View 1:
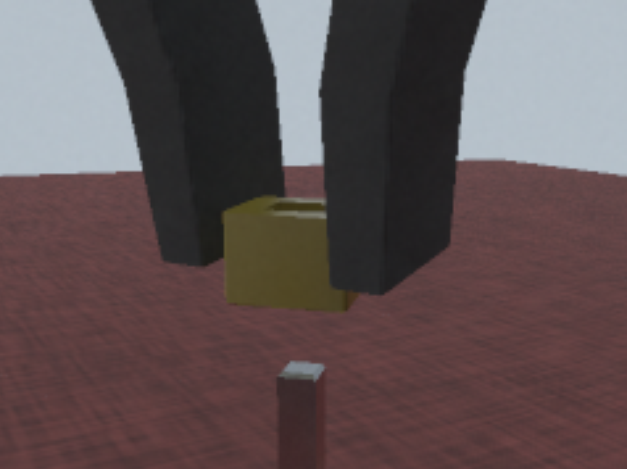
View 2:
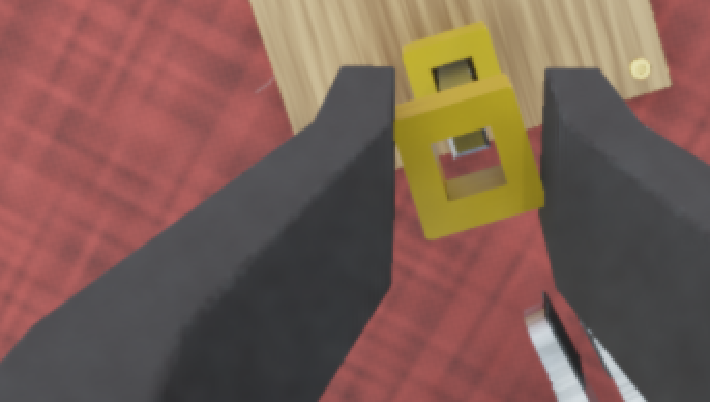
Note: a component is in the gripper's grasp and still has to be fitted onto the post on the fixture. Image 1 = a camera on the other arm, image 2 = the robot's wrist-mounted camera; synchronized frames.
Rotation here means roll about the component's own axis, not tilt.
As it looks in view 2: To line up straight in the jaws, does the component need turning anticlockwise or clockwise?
Clockwise
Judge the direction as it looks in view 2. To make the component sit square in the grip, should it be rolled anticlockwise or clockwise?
Clockwise
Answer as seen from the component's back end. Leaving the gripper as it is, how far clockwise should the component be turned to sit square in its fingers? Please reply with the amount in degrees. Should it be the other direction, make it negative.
18
